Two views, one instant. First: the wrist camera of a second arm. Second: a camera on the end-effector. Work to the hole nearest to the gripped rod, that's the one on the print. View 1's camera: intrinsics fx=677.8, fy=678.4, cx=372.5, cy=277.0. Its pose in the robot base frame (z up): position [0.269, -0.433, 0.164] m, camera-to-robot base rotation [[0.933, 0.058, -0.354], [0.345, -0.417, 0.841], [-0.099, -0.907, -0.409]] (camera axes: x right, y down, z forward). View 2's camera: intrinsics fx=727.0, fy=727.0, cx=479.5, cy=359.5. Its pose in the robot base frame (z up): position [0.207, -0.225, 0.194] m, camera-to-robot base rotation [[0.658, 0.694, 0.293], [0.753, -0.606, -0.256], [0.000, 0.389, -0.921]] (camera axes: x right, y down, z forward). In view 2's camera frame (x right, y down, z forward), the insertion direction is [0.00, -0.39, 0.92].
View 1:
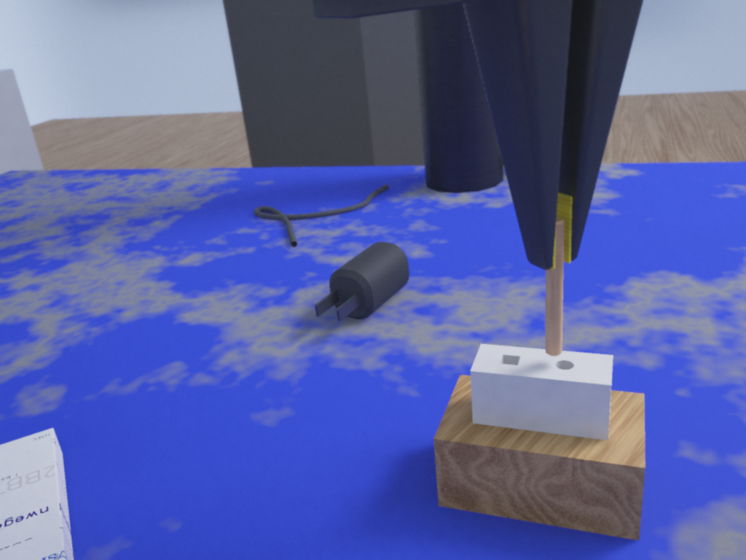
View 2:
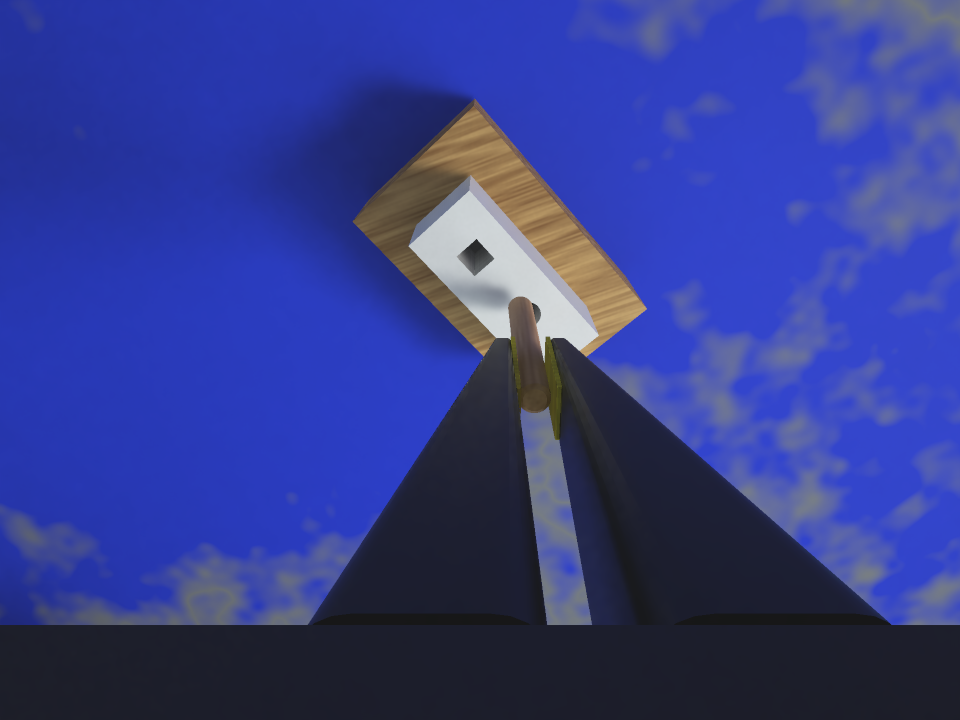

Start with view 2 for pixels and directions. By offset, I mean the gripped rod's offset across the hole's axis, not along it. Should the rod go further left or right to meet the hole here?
right
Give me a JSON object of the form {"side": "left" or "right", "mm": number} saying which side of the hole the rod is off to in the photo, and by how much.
{"side": "left", "mm": 1.3}
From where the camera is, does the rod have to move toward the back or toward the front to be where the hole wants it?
back
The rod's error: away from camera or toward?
Toward the camera.
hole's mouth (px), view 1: (564,365)
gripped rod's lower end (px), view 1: (553,353)
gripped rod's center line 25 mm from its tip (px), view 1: (554,278)
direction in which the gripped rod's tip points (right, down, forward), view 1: [0.10, 0.91, 0.41]
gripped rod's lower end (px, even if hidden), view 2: (520,307)
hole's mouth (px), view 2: (527,314)
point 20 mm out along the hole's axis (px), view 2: (534,350)
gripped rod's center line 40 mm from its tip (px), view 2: (533,391)
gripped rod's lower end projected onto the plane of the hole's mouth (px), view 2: (519,301)
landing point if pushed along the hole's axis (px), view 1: (553,363)
